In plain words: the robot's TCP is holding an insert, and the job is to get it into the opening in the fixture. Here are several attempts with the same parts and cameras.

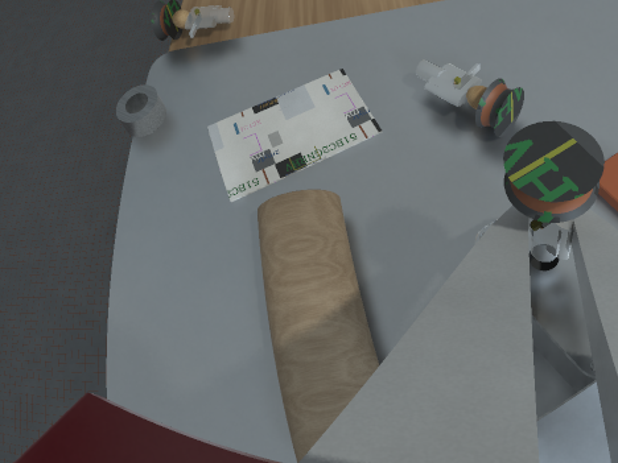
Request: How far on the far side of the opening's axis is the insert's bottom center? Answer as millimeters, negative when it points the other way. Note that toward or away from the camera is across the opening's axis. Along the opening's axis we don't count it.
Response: 0
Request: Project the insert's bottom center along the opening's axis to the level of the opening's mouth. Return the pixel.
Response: [544, 257]
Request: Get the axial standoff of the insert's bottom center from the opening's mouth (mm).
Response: 6

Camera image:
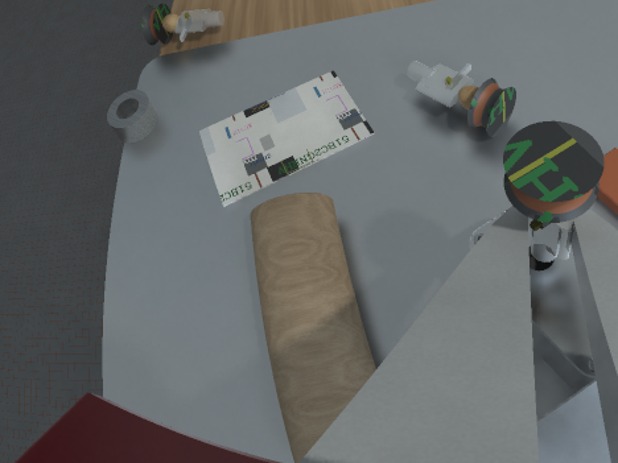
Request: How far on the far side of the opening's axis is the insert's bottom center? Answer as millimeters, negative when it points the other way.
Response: 0
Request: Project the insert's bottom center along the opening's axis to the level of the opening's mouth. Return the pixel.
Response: [544, 256]
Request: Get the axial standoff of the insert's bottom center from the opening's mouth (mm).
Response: 6

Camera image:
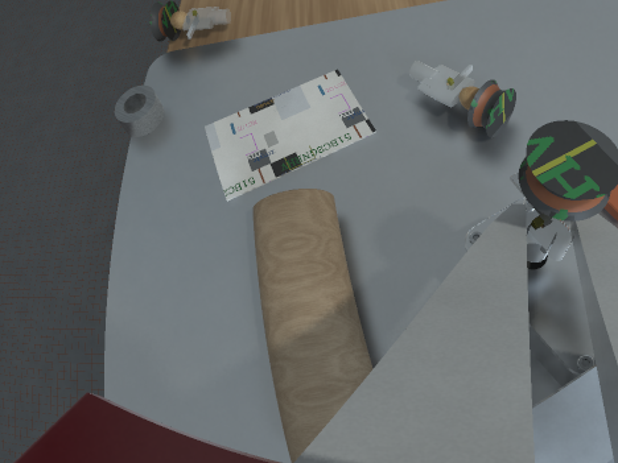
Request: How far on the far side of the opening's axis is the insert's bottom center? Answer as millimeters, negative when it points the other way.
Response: -2
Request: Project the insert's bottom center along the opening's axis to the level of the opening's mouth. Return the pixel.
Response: [532, 261]
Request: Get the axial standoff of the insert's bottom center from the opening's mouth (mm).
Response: 9
